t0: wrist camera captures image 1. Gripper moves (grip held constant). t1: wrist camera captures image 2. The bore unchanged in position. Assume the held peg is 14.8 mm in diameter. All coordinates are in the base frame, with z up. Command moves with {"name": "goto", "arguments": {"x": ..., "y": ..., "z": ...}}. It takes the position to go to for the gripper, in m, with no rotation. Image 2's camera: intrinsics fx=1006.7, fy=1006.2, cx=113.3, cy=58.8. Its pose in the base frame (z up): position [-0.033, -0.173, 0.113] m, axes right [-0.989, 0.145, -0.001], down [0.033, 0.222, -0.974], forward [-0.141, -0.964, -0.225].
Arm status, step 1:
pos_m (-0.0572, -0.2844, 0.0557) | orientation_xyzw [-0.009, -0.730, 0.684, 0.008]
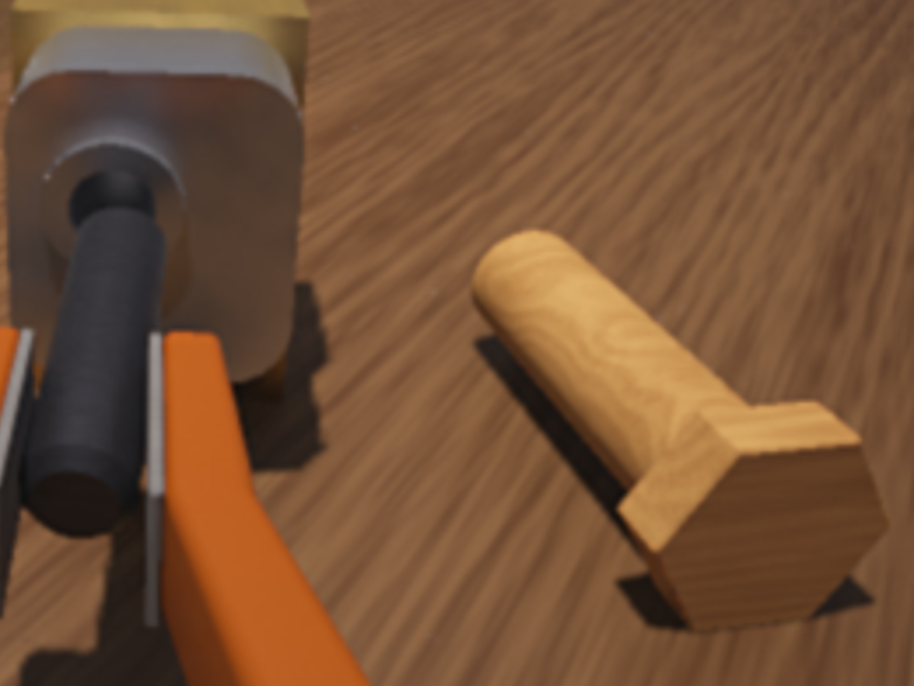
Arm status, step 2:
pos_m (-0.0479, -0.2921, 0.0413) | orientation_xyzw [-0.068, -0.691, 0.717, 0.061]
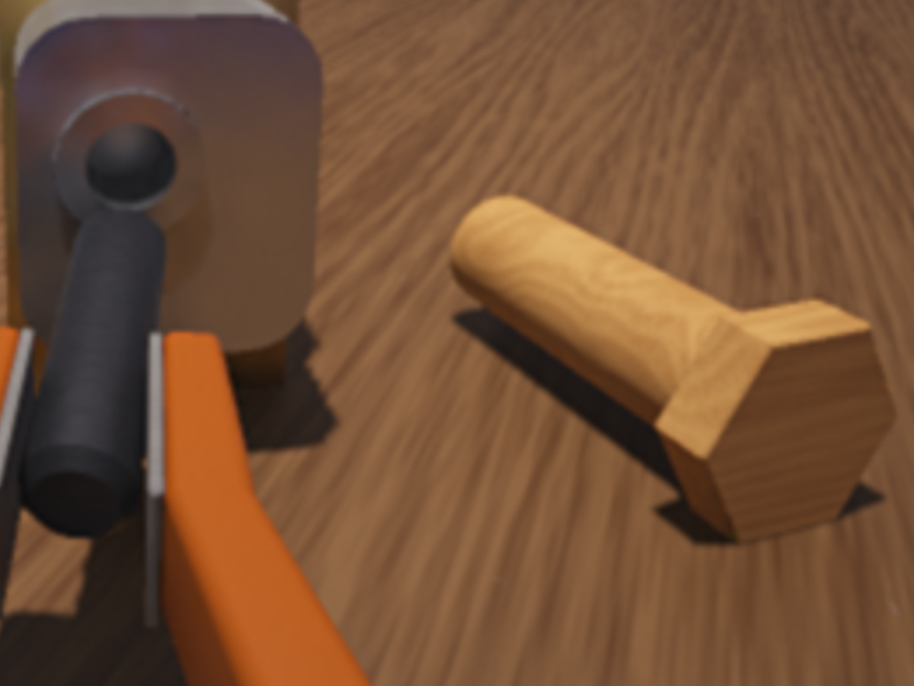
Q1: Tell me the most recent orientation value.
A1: [-0.068, -0.691, 0.717, 0.061]
